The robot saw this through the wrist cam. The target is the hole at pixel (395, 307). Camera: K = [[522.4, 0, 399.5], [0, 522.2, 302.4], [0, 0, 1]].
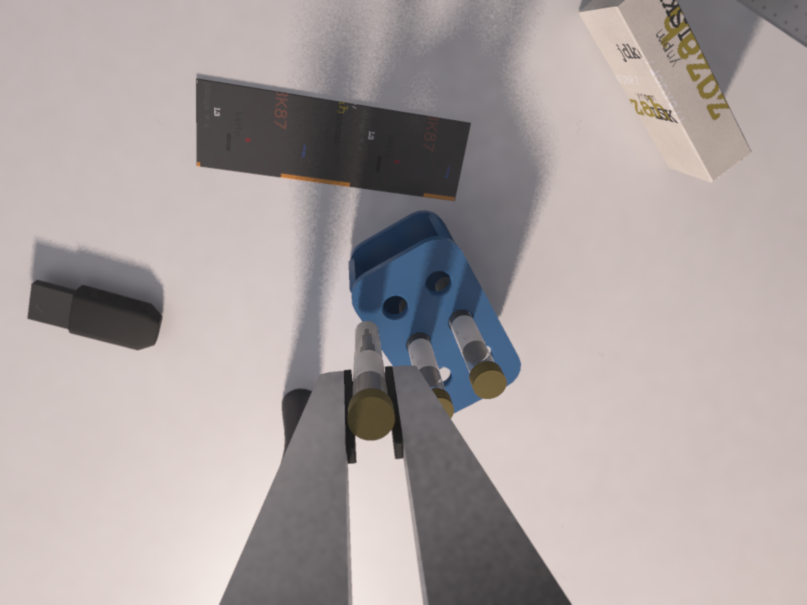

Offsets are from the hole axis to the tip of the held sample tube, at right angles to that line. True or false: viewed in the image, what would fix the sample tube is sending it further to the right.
True
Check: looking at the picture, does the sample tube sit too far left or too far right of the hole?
Too far left
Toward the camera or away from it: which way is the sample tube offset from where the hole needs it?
Away
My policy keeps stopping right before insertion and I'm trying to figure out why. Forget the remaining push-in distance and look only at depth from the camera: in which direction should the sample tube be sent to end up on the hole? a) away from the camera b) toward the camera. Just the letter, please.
b
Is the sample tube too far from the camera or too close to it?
Too far from the camera, by 6 mm.
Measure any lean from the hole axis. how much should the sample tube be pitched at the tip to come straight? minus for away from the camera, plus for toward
+14°
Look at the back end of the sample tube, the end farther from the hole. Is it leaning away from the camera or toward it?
Toward it
